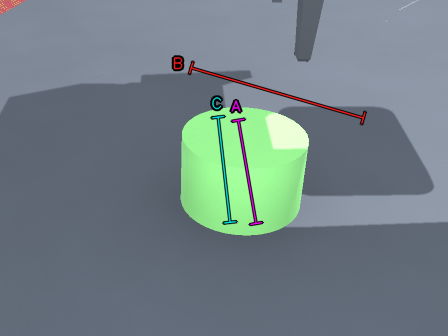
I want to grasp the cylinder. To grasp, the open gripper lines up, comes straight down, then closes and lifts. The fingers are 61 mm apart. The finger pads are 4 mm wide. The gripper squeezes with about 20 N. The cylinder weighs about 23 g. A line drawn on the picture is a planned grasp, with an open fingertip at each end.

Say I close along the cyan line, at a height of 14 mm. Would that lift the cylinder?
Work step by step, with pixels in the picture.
Open fingertips: (218, 117) and (230, 222)
Way in: clear.
The fingers overlap it by 9 mm from their tips.
Width at the pads: 36 mm
Once gripped, the pads press on it about 10° from head-on.
Weight: about 23 g
Center of mass: (242, 167), 6 mm horizontally from the middle of where it's gripped
The pads can hold that.
Answer: Yes
